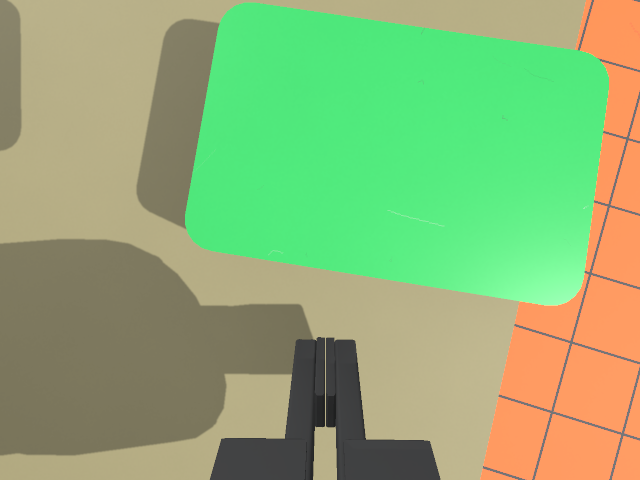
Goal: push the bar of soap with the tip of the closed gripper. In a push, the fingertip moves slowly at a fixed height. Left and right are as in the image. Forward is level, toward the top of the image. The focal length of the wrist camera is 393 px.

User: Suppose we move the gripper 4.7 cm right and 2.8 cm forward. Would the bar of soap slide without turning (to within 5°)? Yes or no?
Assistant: No

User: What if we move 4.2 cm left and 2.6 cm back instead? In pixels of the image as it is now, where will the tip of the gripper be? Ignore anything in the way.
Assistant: (163, 454)

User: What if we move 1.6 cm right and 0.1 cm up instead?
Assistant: (388, 352)
